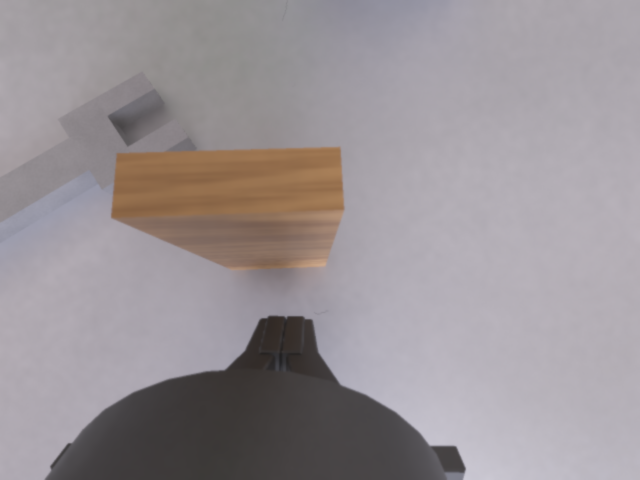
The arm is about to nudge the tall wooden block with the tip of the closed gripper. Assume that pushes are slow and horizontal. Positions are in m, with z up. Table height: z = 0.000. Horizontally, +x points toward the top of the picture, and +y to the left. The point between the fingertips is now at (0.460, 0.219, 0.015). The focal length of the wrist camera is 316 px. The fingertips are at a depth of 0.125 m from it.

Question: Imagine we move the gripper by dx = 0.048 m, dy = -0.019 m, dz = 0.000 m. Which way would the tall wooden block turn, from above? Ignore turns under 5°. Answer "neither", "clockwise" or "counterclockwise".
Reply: counterclockwise

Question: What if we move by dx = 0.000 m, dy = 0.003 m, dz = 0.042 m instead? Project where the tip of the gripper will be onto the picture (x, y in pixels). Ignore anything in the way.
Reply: (262, 339)
